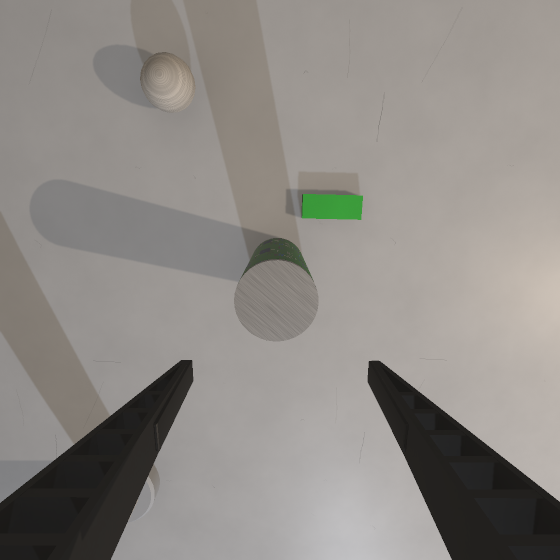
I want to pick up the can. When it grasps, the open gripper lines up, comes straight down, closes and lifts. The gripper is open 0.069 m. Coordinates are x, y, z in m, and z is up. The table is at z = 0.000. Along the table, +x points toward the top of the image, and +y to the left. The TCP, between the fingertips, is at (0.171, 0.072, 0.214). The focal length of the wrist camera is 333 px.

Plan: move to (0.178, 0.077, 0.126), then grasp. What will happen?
It's held firmly, and lifts cleanly.

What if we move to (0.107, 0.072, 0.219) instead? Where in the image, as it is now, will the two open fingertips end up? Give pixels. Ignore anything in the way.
(198, 514) and (362, 514)

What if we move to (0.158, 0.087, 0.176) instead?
(184, 356) and (318, 357)

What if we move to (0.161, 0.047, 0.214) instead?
(257, 392) and (429, 393)
